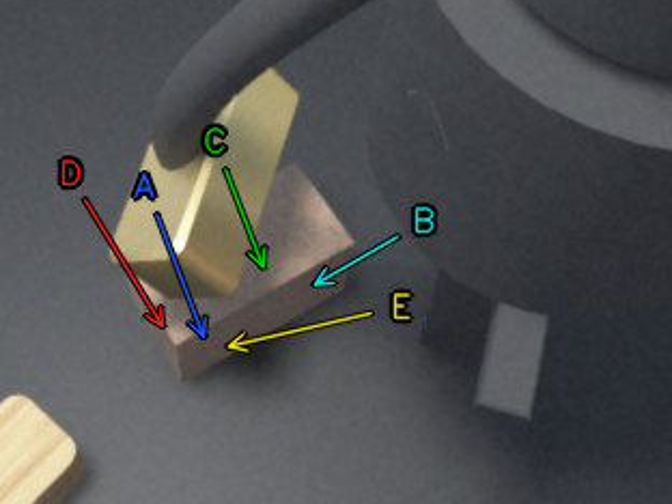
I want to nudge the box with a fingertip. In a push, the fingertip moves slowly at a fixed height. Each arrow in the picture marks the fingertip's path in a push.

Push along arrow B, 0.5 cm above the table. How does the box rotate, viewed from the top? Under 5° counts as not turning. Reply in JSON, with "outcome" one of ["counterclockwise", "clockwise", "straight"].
{"outcome": "clockwise"}
